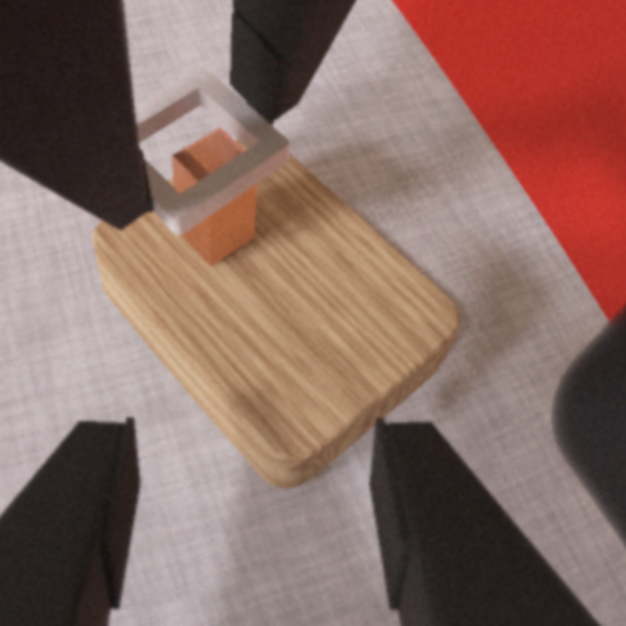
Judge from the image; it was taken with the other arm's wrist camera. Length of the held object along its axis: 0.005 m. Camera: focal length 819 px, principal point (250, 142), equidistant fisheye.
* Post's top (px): (214, 151)
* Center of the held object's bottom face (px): (192, 155)
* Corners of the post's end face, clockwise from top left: (185, 149), (218, 130), (243, 154), (211, 174)
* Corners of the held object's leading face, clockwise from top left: (96, 150), (204, 83), (291, 160), (178, 238)
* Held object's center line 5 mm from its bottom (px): (189, 137)
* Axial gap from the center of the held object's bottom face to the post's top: 1.2 mm
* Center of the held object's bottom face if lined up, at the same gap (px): (214, 147)
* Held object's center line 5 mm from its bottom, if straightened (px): (191, 137)
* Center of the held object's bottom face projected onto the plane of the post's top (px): (192, 159)
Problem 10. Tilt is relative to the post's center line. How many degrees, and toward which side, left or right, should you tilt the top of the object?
3 degrees, right
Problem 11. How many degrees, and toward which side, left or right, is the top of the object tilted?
3 degrees, left
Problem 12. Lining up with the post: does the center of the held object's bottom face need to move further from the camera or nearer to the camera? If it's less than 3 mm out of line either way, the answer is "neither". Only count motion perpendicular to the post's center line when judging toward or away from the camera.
neither
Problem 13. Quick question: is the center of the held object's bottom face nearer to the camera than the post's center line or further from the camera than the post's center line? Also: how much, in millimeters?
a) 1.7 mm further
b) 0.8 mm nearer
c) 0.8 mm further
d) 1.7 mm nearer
d
